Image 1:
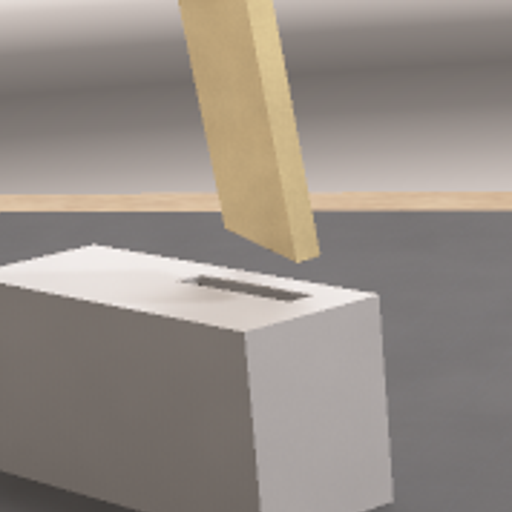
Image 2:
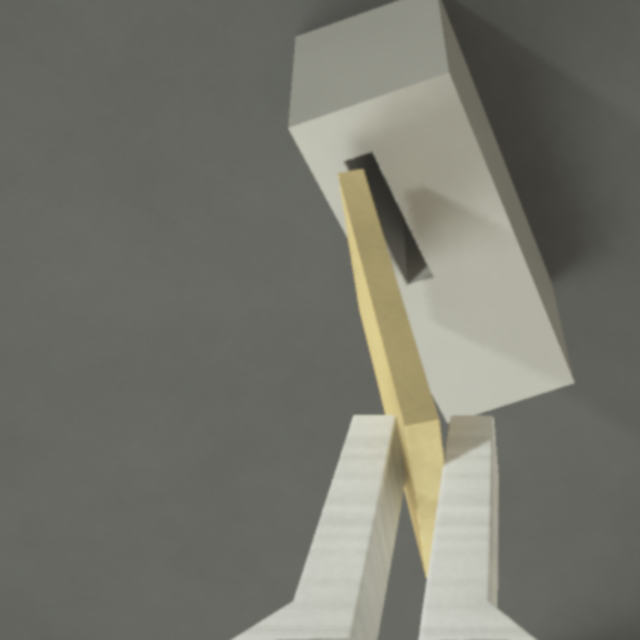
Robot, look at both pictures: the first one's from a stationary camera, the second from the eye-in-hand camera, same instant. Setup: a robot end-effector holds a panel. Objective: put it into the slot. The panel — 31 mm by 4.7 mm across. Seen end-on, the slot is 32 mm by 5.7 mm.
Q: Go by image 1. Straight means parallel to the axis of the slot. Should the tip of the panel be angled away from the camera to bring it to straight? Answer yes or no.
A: no

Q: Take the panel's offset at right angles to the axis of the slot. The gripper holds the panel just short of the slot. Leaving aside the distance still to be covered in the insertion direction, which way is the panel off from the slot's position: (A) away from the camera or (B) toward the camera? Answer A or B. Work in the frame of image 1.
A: A

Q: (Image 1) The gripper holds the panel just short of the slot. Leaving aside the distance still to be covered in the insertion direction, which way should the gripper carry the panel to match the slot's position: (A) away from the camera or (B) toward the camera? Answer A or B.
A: B

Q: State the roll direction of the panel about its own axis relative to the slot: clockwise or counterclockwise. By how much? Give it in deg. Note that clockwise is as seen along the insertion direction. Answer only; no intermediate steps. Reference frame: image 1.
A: clockwise, 16 degrees

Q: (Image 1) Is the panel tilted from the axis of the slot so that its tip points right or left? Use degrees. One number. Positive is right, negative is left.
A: 6

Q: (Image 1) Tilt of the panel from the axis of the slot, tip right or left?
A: right
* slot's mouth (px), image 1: [243, 287]
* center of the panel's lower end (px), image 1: [271, 242]
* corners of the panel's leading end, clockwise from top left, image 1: [225, 229], [247, 222], [320, 256], [296, 263]
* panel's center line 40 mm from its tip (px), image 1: [228, 25]
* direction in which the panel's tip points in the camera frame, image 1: [0.15, 0.87, 0.47]
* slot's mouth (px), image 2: [391, 222]
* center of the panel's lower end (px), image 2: [361, 241]
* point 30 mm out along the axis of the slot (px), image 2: [395, 315]
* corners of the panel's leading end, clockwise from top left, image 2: [337, 172], [362, 168], [382, 304], [359, 308]
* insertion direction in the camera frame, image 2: [-0.15, -0.66, 0.73]
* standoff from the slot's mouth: 0.78 cm
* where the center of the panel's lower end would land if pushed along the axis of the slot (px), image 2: [360, 219]
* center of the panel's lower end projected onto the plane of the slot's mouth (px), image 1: [275, 283]
